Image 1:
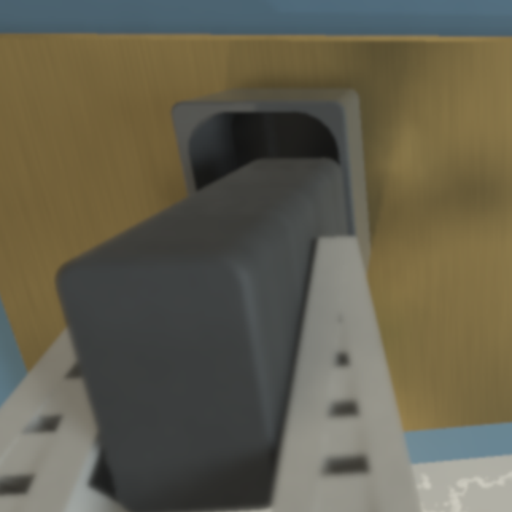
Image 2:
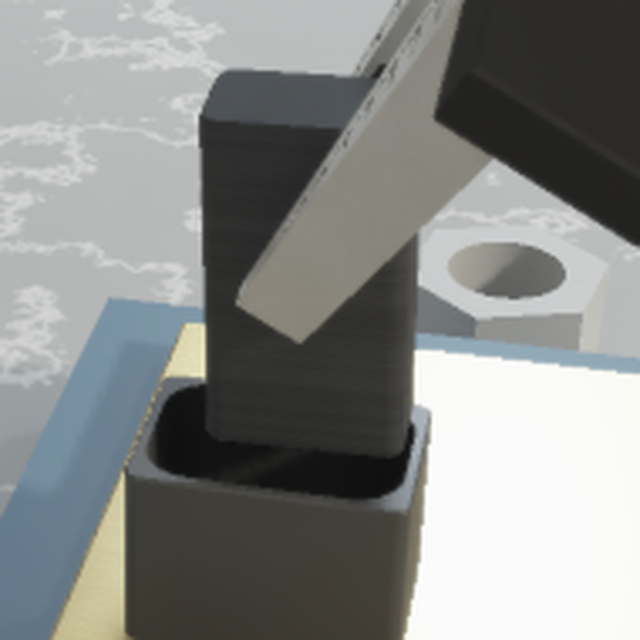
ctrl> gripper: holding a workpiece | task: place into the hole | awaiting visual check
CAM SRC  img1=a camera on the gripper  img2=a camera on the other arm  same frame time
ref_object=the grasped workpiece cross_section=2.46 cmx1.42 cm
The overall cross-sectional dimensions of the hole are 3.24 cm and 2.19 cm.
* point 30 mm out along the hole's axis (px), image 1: (211,299)
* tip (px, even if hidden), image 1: (303,235)
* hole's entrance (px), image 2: (281,439)
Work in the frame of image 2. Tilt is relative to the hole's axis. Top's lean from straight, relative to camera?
2° toward the camera.
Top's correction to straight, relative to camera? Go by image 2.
2° away from the camera.
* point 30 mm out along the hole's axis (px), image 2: (290,228)
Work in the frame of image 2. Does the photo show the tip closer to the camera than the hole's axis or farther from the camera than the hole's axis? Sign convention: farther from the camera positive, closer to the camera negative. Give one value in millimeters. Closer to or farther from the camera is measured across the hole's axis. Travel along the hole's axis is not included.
3.8
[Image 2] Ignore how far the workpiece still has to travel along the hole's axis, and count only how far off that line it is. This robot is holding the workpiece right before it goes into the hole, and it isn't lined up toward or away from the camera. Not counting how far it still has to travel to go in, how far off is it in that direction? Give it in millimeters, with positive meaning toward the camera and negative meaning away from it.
-3.8 mm
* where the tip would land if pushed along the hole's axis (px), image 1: (304,233)
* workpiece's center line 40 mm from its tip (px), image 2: (312,139)
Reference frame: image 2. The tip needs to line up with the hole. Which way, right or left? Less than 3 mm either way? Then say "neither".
left
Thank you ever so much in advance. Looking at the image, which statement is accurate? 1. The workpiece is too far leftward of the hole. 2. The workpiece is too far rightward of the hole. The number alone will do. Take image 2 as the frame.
2
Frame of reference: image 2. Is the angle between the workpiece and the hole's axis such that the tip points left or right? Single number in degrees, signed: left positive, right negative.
-2
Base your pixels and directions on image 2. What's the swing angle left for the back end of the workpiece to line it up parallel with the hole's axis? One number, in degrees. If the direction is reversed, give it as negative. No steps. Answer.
-2
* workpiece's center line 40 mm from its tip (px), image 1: (202,367)
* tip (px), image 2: (311,419)
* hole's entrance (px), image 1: (274,216)
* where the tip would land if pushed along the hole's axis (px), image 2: (310,424)
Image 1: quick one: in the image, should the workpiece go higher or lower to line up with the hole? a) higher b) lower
a
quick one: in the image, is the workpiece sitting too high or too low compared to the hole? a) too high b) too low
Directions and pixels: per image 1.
b
